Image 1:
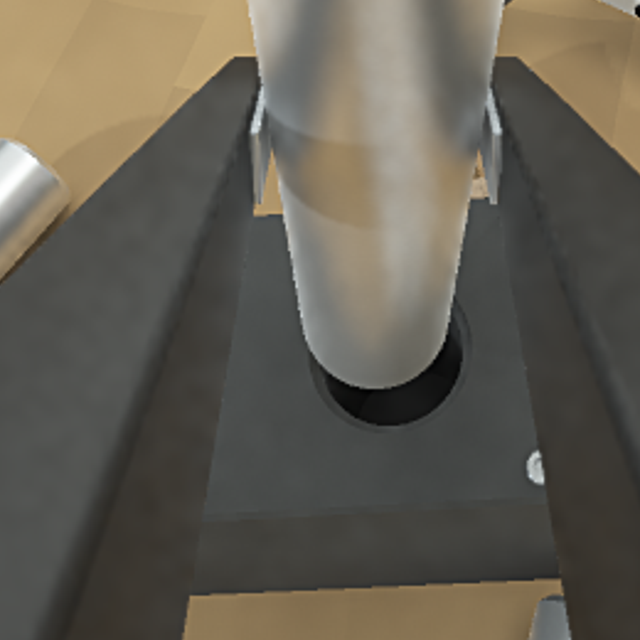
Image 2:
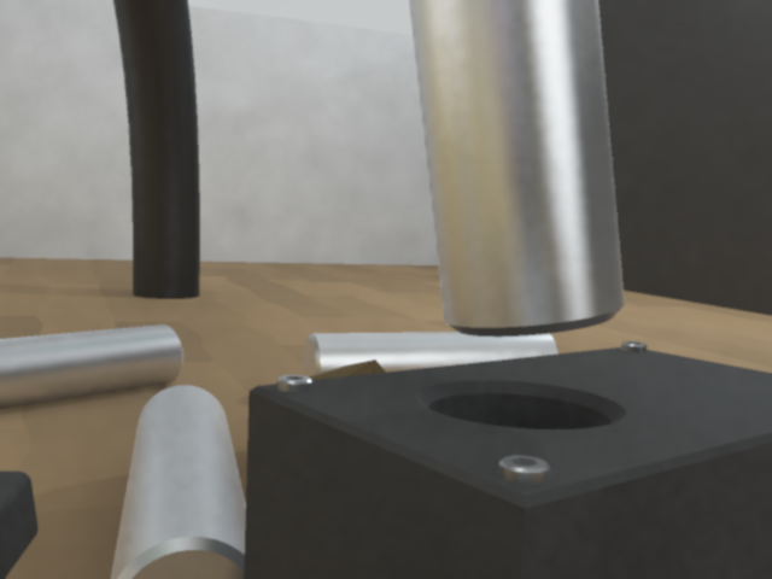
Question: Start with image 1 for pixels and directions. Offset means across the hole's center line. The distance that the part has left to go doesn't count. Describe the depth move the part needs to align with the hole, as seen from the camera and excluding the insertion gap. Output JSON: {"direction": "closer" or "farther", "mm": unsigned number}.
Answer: {"direction": "closer", "mm": 1.3}
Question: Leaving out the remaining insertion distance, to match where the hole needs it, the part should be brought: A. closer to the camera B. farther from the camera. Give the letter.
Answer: A
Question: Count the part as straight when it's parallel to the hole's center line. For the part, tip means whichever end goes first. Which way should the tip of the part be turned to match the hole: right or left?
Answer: Right
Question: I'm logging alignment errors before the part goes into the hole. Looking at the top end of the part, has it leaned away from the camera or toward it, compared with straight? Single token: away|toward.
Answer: toward
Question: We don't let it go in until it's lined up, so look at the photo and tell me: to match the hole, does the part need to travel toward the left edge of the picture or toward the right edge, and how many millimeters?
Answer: Toward the right edge, 0.9 mm
